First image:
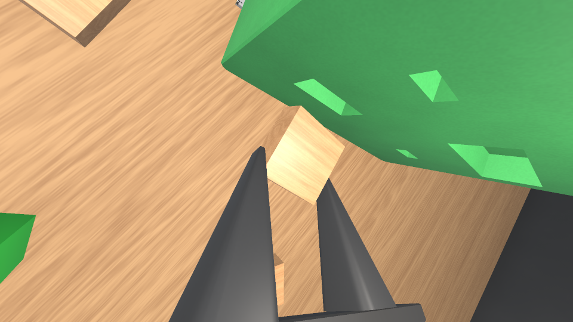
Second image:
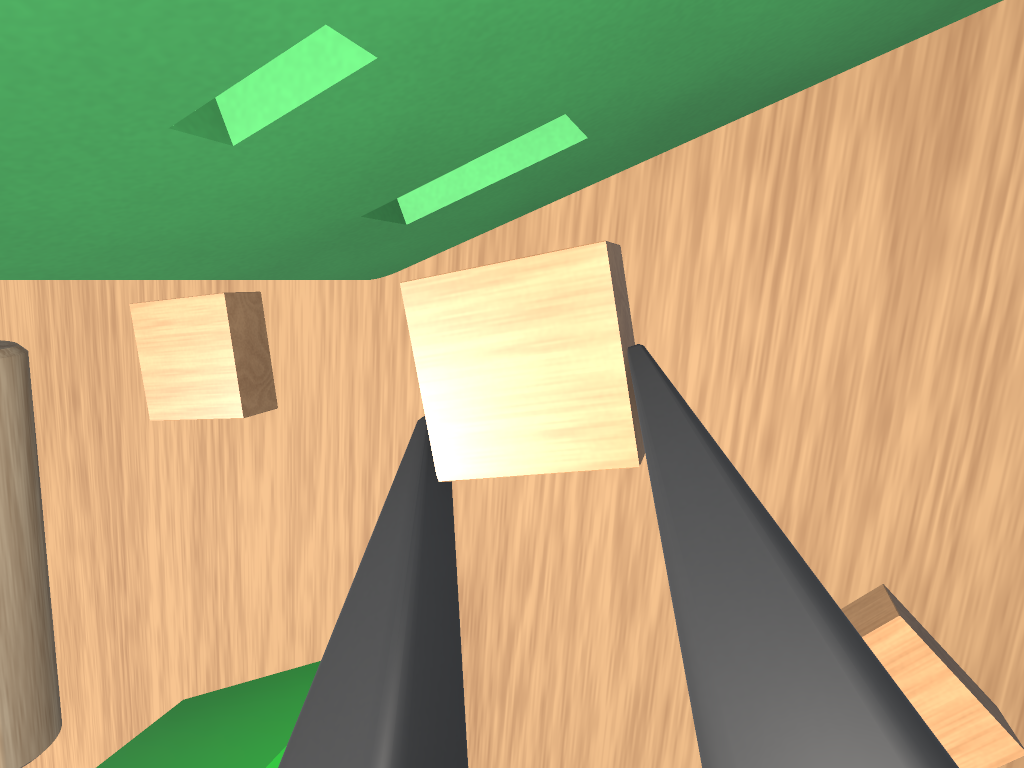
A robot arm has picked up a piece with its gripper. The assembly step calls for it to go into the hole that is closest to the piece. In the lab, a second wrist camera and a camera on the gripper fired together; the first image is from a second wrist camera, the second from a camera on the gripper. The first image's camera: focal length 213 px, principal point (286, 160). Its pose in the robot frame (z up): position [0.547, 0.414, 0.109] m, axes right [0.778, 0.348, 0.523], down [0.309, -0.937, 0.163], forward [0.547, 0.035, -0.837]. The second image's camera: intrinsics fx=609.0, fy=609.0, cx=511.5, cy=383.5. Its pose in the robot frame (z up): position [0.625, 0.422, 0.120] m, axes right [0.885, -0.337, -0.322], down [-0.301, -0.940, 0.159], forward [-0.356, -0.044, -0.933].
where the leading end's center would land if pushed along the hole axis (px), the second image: (480, 179)
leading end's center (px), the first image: (315, 127)
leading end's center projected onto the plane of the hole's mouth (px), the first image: (325, 100)
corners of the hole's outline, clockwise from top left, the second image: (360, 216), (565, 114), (587, 137), (406, 224)
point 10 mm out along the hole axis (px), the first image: (320, 122)
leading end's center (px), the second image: (510, 263)
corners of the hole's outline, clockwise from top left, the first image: (293, 83), (313, 78), (362, 114), (341, 115)
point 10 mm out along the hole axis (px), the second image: (500, 248)
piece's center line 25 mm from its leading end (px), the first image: (286, 179)

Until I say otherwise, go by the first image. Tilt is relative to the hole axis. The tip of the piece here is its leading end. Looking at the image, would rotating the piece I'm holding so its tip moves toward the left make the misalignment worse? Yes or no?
No

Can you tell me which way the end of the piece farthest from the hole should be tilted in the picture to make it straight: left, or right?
Right
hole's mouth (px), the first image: (329, 99)

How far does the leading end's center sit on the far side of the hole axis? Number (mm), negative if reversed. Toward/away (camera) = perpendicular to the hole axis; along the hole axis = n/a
1.7
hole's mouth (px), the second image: (475, 177)

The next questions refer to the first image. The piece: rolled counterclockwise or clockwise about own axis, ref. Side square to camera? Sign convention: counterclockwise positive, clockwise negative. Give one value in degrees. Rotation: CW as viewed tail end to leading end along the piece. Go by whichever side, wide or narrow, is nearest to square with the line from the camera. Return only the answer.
-35

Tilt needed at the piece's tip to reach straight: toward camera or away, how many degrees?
Toward, 6°
